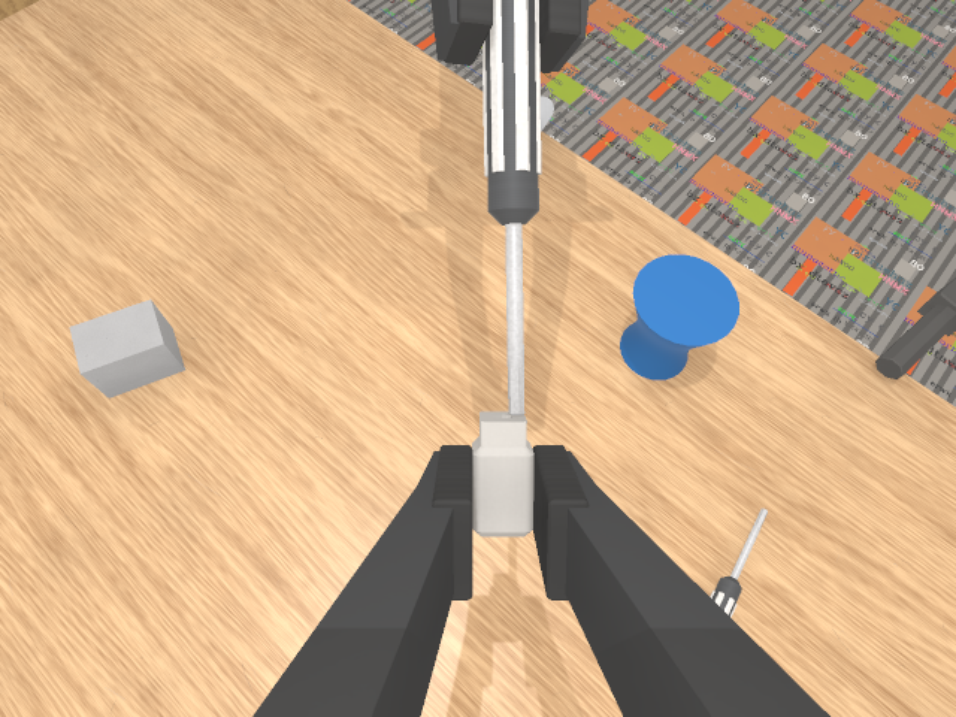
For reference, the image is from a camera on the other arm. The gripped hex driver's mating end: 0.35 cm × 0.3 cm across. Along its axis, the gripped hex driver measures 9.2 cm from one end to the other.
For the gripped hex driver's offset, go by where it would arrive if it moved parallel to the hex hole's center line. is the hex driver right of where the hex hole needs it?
yes

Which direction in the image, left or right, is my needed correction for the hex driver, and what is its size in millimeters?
Left, 3 mm
